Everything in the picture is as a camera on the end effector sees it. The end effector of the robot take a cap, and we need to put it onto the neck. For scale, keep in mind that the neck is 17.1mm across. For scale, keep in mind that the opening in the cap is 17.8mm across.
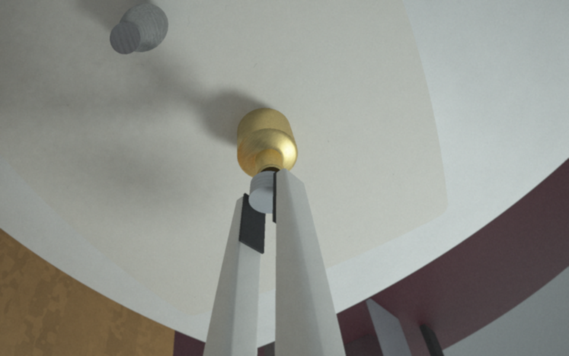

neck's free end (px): [270, 176]
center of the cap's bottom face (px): [269, 184]
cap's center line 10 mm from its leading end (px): [268, 198]
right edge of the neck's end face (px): [285, 174]
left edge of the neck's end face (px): [256, 178]
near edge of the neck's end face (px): [269, 164]
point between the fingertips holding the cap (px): [269, 190]
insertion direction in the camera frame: [-0.11, -0.59, 0.80]
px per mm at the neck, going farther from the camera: 1.4
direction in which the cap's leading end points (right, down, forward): [0.00, -0.69, 0.72]
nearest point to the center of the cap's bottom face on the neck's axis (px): [273, 190]
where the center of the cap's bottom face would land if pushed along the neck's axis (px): [267, 170]
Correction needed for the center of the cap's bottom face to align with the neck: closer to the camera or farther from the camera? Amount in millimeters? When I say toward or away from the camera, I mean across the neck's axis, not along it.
farther, 5 mm
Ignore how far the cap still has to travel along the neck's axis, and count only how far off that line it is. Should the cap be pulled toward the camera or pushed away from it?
pushed
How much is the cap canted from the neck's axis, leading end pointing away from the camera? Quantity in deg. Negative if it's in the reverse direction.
-7
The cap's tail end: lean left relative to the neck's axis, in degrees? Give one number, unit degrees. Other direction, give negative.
7
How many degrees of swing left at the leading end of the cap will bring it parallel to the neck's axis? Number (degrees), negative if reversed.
7
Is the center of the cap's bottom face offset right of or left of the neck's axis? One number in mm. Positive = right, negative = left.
-2
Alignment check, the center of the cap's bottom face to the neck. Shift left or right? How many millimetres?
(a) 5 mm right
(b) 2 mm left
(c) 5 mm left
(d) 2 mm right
d
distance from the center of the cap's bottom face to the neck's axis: 5 mm
